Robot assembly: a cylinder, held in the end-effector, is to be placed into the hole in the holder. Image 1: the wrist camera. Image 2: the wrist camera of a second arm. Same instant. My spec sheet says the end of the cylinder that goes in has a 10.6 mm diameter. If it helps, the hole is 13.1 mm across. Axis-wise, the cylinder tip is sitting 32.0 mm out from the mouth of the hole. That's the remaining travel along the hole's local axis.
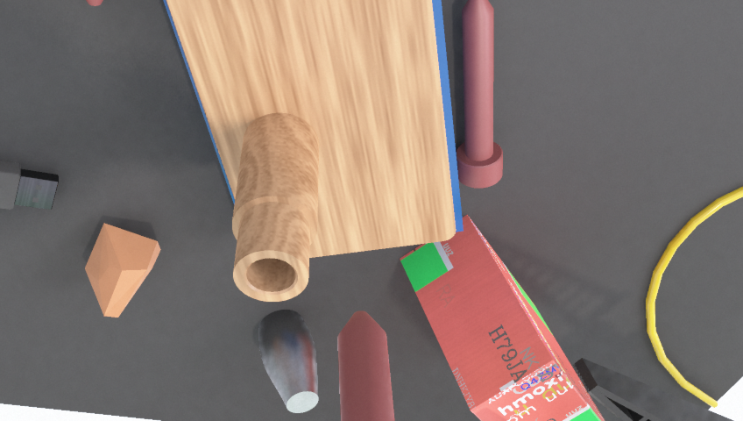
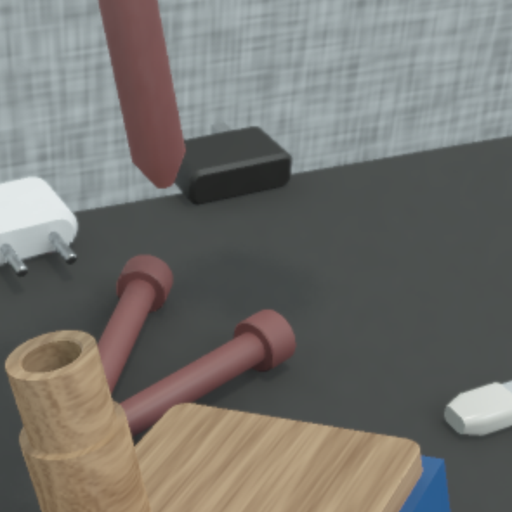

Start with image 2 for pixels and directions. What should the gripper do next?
Shift the cylinder 31.1 mm left and 3.6 mm farther from the camera. Then guide it straight in.
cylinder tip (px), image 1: [360, 315]
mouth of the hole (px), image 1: [271, 276]
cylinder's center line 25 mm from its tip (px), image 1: [367, 412]
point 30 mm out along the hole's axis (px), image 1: [264, 369]
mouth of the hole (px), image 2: [50, 354]
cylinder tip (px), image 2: [164, 185]
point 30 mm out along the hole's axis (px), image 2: [13, 227]
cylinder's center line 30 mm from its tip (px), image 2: [134, 36]
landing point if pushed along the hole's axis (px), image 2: [196, 325]
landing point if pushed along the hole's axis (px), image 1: [357, 217]
